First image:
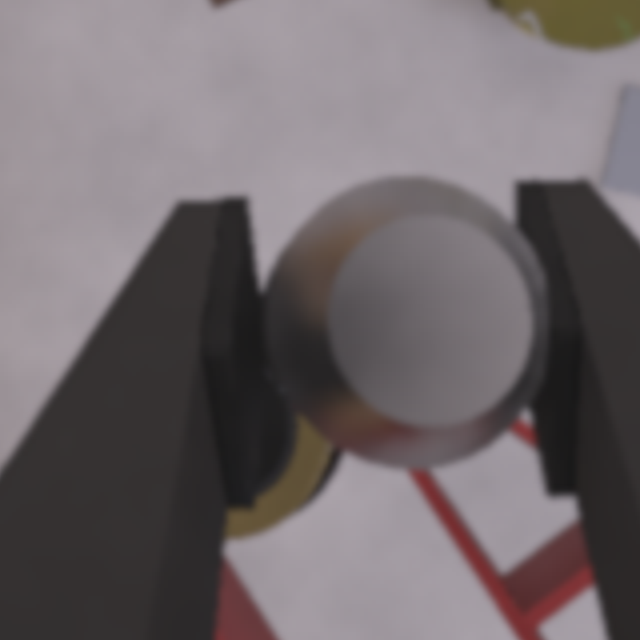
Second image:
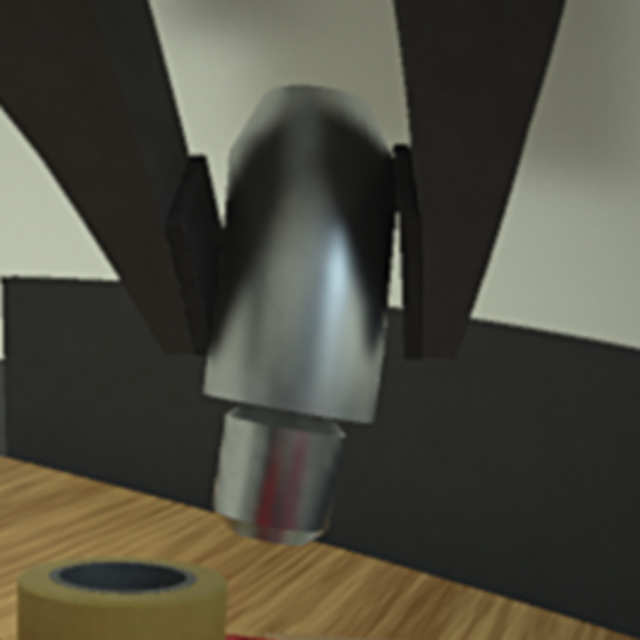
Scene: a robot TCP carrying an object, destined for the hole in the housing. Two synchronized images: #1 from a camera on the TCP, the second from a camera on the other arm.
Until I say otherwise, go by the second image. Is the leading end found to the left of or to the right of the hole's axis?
Right

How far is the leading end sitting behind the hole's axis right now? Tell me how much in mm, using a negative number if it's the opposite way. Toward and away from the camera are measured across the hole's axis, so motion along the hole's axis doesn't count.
+6.8

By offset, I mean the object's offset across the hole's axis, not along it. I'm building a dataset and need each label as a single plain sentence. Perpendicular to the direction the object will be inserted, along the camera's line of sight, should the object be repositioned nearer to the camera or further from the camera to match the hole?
It should be repositioned nearer to the camera.

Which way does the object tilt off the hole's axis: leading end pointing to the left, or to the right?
Left

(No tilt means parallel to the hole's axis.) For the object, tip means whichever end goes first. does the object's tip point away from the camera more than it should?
yes

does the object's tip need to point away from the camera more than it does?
no
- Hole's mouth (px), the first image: (223, 426)
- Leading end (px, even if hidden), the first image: (345, 317)
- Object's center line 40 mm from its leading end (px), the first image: (409, 318)
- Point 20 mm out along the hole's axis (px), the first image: (189, 448)
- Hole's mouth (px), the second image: (123, 576)
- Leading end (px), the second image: (267, 533)
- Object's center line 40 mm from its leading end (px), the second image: (313, 169)
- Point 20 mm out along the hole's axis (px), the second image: (125, 381)
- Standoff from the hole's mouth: 3.9 mm
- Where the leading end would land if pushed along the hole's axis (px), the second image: (265, 568)
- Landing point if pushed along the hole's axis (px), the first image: (346, 317)
